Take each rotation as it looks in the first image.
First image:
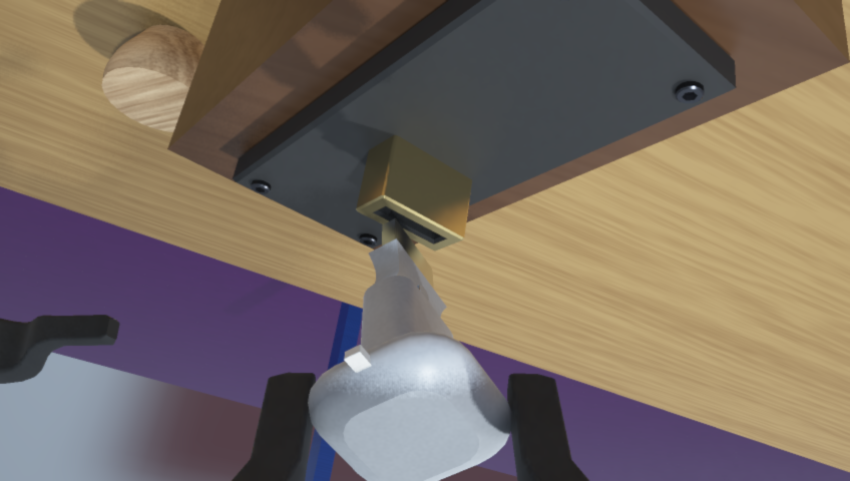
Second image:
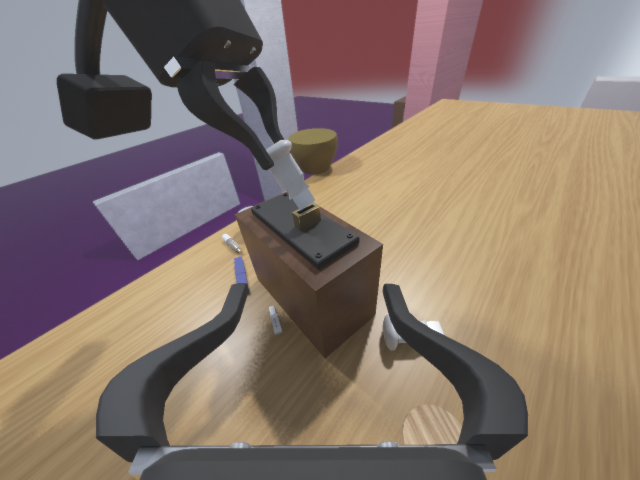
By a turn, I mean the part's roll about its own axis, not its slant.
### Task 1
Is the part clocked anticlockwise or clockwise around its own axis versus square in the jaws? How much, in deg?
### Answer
anticlockwise, 31°
